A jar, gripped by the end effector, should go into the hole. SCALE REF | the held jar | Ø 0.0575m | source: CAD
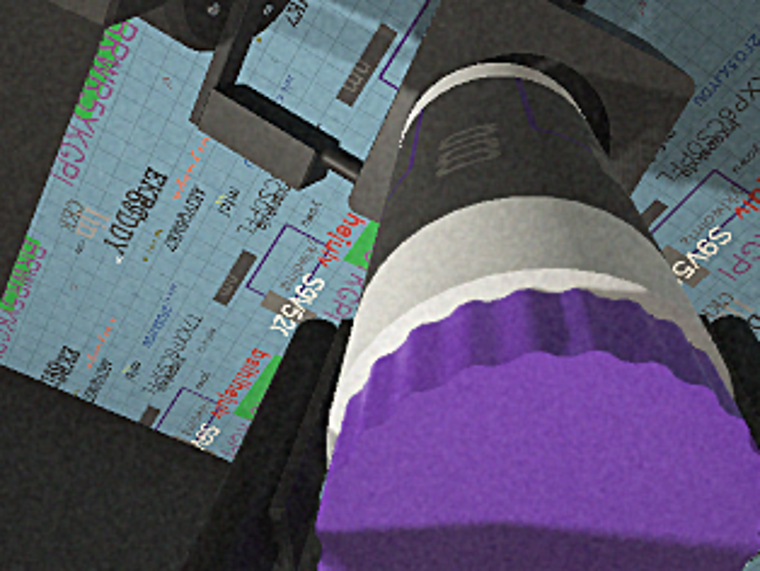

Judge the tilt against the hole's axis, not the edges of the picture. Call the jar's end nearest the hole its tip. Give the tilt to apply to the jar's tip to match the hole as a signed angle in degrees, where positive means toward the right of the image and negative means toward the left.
+2°
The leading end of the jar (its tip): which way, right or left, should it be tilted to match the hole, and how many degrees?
Right, 2°
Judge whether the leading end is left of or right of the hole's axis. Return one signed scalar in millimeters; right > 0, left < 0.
-7
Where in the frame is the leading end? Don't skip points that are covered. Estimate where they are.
[496, 152]
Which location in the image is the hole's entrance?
[519, 144]
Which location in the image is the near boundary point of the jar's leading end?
[486, 68]
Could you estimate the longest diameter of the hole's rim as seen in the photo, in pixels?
184
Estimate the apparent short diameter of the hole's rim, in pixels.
172
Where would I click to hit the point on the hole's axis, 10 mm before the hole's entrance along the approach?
[521, 155]
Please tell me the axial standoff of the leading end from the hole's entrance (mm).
6
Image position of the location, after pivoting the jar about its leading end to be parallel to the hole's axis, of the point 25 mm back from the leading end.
[498, 185]
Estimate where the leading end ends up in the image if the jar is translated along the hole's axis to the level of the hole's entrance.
[495, 145]
